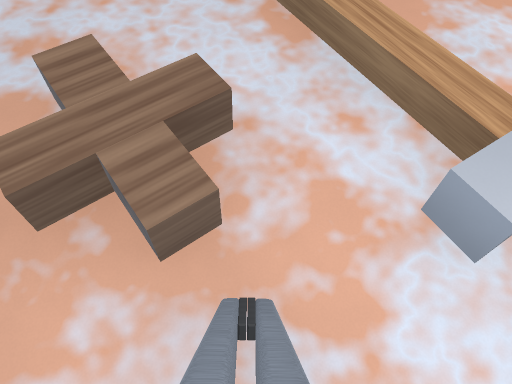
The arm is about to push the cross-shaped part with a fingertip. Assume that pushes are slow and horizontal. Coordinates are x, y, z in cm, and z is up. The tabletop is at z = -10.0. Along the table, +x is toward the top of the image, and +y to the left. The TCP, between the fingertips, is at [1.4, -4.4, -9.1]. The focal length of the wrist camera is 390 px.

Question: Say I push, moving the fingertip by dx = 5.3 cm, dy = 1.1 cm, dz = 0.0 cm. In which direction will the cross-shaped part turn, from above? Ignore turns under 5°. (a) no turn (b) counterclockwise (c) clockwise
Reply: b

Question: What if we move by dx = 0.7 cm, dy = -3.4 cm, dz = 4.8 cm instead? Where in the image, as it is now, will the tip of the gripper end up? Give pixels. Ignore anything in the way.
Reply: [394, 213]

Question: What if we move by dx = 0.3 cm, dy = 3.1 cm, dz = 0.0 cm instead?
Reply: [153, 294]

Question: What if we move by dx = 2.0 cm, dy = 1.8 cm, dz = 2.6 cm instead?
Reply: [187, 209]

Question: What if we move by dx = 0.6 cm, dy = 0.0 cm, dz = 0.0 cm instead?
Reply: [247, 284]
